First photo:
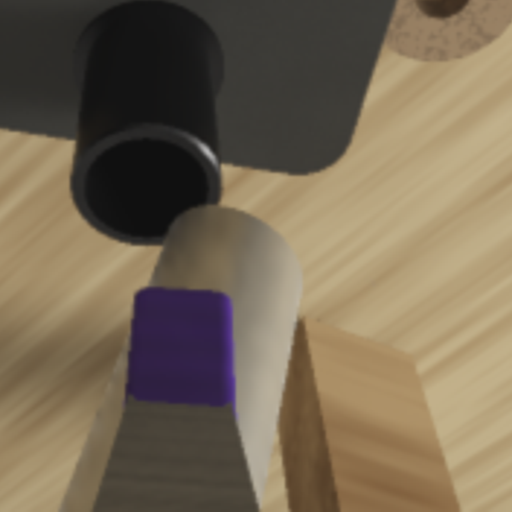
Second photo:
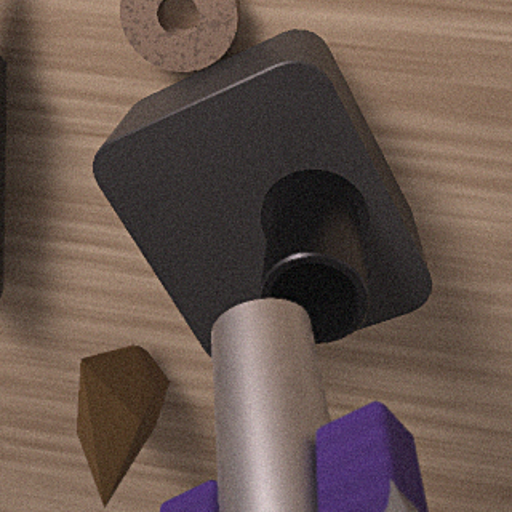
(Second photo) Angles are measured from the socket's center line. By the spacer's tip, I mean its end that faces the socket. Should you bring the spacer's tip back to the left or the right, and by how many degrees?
The right, 12.7°
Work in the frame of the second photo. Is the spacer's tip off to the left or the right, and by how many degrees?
The left, 12.7°
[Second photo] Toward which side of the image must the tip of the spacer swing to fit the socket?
Right
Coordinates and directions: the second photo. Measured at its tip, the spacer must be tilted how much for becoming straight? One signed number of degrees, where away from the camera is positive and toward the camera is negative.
+14.5°
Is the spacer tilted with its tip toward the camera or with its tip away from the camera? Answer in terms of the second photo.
It's tilted 14.5° with its tip toward the camera.
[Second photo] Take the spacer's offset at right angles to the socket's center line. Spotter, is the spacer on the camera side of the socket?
Yes
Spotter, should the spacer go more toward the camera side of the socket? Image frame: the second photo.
No
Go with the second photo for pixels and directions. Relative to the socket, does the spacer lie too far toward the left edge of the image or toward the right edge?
It lies too far toward the left edge.
